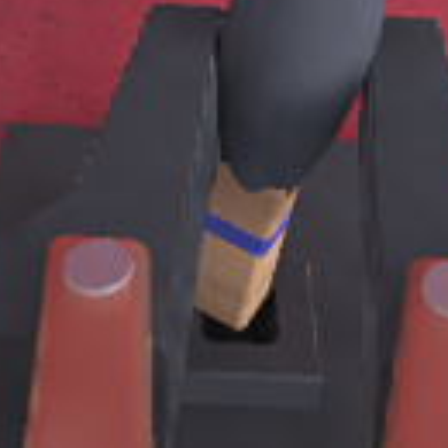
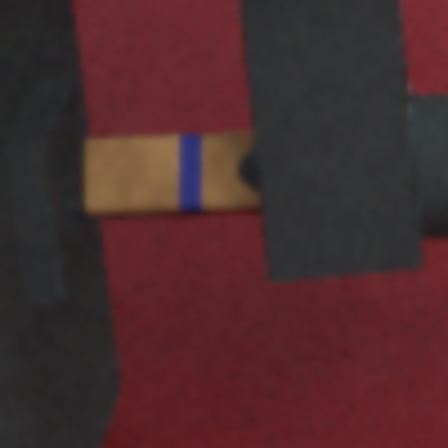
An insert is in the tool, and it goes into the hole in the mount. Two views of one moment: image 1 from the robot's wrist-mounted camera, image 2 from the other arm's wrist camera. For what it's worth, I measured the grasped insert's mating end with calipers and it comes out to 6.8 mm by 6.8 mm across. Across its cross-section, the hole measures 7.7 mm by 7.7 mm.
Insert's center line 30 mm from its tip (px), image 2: (415, 167)
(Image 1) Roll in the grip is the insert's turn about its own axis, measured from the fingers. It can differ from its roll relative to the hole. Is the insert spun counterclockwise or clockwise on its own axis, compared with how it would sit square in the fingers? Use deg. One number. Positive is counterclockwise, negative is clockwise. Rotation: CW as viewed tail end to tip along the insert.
-21
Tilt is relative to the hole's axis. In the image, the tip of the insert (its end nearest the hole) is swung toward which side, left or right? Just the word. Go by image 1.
left
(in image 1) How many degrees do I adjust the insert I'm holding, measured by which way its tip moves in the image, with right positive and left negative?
7°
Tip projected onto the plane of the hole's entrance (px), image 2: (72, 180)
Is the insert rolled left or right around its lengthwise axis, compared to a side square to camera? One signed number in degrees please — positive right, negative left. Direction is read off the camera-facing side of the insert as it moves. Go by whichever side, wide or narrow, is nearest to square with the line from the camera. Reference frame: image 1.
-14
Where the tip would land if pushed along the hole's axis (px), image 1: (223, 312)
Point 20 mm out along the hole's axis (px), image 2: (286, 172)
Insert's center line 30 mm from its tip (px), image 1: (297, 40)
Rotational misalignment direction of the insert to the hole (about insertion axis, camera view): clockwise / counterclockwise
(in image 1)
clockwise
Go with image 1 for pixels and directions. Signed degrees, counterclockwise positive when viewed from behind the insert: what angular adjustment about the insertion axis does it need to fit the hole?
+27
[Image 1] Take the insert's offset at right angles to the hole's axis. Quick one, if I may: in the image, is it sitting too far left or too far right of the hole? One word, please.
left
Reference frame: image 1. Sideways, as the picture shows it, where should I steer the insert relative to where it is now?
Further right
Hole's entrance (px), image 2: (69, 187)
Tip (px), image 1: (225, 294)
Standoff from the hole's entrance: 0.002 m
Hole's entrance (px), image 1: (239, 312)
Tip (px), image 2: (96, 179)
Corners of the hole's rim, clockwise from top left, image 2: (72, 132), (82, 211), (67, 244), (57, 163)
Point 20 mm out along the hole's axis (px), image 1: (260, 145)
